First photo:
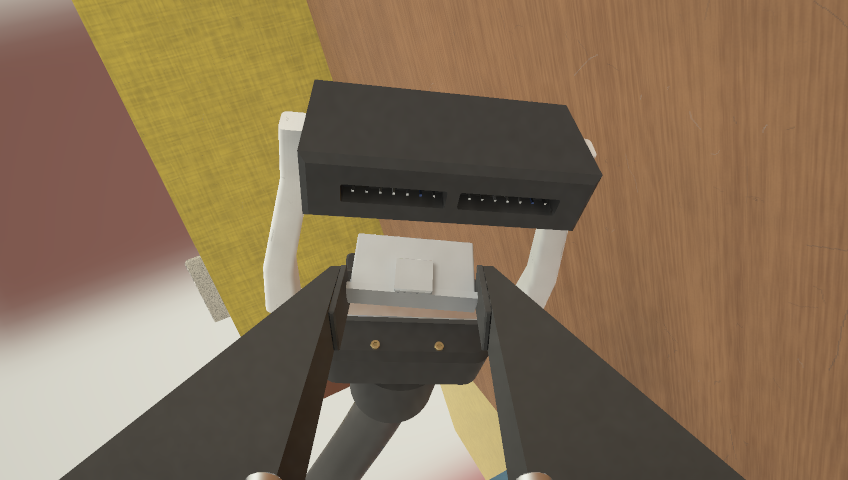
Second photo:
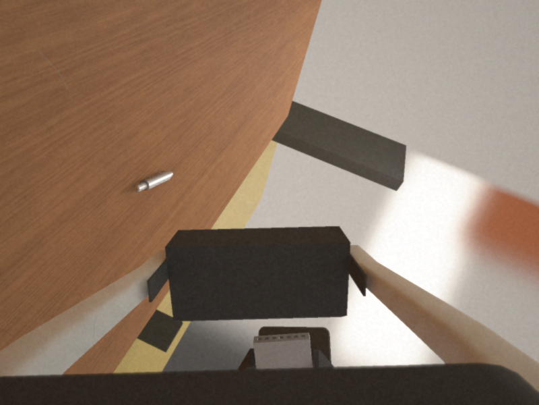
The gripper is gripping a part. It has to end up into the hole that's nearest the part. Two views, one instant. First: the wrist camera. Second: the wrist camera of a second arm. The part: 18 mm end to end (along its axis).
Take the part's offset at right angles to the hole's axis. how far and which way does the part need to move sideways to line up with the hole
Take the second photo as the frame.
6.1 mm right

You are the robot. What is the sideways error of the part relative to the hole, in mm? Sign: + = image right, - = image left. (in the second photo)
-6.1 mm

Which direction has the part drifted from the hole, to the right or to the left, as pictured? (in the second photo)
It has drifted to the left.

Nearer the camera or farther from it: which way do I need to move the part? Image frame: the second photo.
Farther from it.

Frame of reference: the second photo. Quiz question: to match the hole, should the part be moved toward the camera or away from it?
Away from it

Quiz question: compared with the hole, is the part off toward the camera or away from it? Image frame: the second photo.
Toward it

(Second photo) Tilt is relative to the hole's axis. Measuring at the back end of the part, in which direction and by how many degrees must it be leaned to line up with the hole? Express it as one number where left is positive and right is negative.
+5°

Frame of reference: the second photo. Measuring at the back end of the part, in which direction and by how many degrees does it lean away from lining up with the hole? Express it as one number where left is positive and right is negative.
-5°

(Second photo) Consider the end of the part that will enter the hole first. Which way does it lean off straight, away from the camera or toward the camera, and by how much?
Away from the camera, 5°

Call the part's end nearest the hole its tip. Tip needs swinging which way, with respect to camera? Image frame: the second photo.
Toward the camera.
